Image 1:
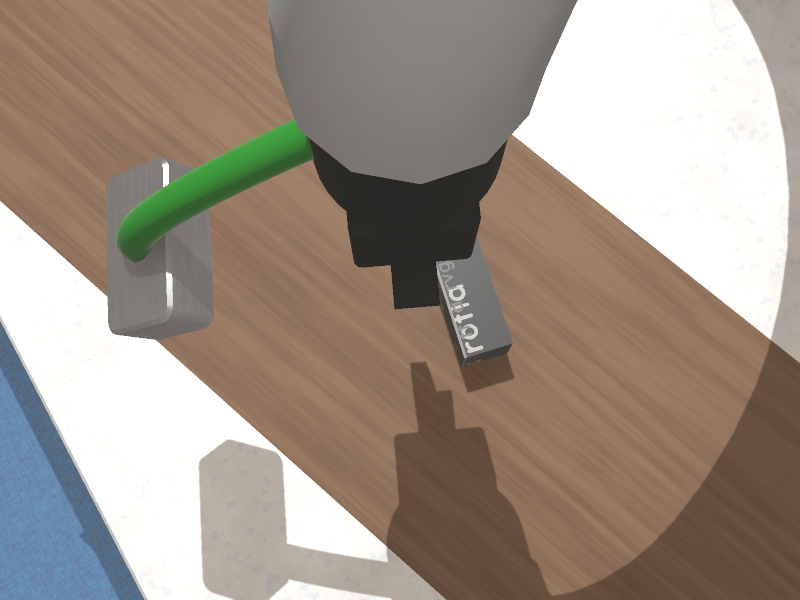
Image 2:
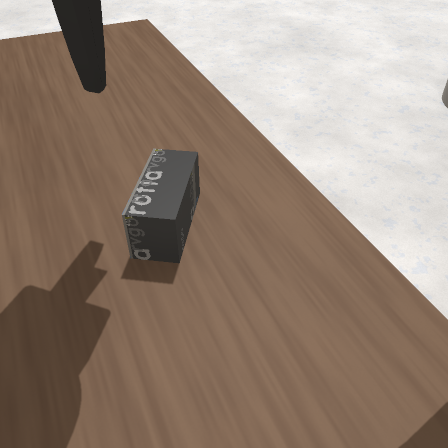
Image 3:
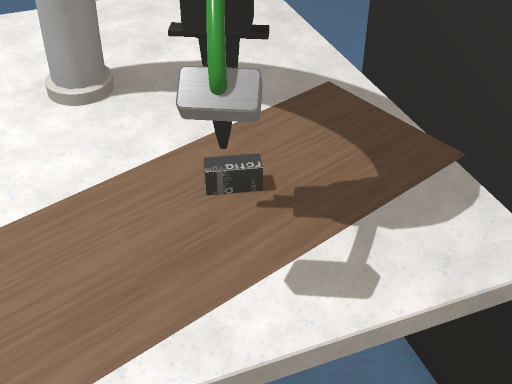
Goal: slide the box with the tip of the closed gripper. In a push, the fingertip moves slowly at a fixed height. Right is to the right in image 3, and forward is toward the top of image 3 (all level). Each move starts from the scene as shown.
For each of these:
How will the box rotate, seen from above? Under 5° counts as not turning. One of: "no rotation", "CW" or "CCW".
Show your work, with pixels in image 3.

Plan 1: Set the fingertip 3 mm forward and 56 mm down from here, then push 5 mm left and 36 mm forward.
Center of mass: (233, 174)
Path: (225, 188) to (222, 168)
Looking along the push, its line passes 11 mm left of the center of mass.
Pushing on the left turns it clockwise.
Answer: CW

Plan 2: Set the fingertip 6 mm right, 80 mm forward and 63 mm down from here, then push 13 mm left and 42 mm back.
Center of mass: (233, 174)
Path: (233, 151) to (220, 174)
Looking along the push, its line passes 14 mm right of the center of mass.
Pushing on the right turns it counterclockwise.
Answer: CCW

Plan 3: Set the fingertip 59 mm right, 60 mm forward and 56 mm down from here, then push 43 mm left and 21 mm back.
Center of mass: (233, 174)
Path: (279, 157) to (241, 168)
The line of the push goes through the center of mass.
That leaves almost no lever to turn it.
Answer: no rotation

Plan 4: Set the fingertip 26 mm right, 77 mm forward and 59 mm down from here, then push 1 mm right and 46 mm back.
Center of mass: (233, 174)
Path: (250, 151) to (251, 175)
Looking along the push, its line passes 20 mm left of the center of mass.
Pushing on the left turns it clockwise.
Answer: CW

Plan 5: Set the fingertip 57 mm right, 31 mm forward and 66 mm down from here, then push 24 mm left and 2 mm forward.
Center of mass: (233, 174)
Path: (279, 180) to (257, 179)
Looking along the push, its line passes 1 mm left of the center of mass.
That leaves almost no lever to turn it.
Answer: no rotation

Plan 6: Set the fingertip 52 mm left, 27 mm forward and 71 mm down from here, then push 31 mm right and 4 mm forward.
Center of mass: (233, 174)
Path: (179, 186) to (208, 183)
The line of the push goes through the center of mass.
That leaves almost no lever to turn it.
Answer: no rotation

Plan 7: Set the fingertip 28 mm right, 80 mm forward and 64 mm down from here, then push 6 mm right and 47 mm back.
Center of mass: (233, 174)
Path: (252, 152) to (258, 177)
Looking along the push, its line passes 27 mm left of the center of mass.
Pushing on the left turns it clockwise.
Answer: CW

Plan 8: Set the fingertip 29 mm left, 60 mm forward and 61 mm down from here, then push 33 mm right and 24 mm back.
Center of mass: (233, 174)
Path: (202, 161) to (230, 173)
Looking along the push, its line passes 1 mm right of the center of mass.
The fingertip meets that side 47° from head-on, so it slides along it, and the force ends up right of the center of mass.
That turns it counterclockwise.
Answer: CCW
